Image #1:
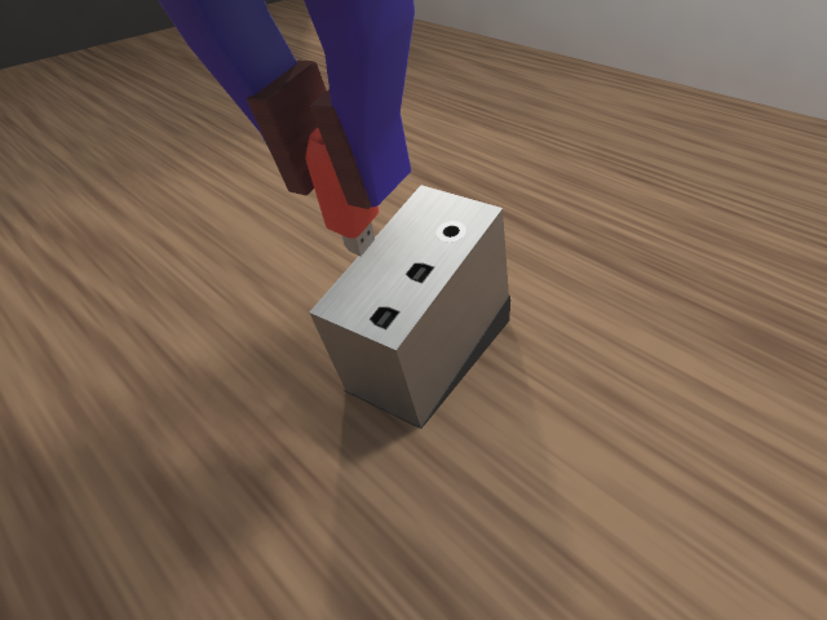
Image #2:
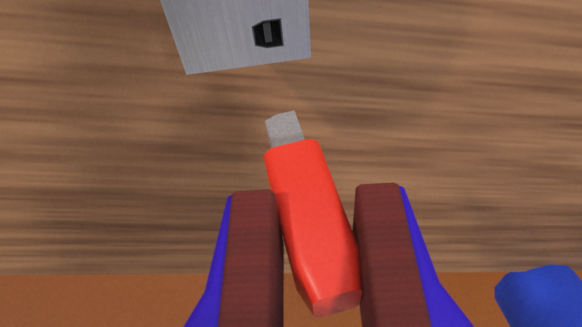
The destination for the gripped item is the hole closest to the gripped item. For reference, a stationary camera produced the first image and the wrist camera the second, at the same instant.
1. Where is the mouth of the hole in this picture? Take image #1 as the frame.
(383, 316)
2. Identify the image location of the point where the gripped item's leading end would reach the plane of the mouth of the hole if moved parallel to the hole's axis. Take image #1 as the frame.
(382, 318)
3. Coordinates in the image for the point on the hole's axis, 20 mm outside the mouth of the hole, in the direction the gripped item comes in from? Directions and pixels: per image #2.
(273, 76)
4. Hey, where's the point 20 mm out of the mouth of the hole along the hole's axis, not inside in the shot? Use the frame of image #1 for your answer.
(371, 280)
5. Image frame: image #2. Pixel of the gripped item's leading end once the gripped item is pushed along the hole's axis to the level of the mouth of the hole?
(268, 36)
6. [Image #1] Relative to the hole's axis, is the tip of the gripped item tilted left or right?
Left
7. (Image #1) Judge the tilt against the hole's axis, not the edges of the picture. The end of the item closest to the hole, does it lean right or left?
It leans left.
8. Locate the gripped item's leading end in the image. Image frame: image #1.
(358, 244)
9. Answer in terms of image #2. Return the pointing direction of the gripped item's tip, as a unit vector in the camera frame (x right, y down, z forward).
[-0.24, -0.77, 0.59]
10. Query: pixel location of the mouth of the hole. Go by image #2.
(267, 34)
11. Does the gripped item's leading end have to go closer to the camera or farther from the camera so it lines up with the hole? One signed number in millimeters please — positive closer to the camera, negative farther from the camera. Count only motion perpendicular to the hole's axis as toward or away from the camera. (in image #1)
-0.4
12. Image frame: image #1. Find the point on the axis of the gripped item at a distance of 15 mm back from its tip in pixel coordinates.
(350, 211)
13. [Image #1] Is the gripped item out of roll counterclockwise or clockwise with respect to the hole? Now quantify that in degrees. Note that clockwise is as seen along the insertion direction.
0 degrees
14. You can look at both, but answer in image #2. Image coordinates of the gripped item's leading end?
(280, 124)
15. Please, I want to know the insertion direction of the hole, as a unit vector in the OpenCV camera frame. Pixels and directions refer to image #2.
[-0.12, -0.77, 0.63]
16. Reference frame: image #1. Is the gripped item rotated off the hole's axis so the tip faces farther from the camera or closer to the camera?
Farther
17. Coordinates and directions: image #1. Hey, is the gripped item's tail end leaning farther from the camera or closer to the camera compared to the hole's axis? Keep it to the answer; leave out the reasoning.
Closer
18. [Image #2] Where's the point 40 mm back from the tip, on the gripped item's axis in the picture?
(329, 279)
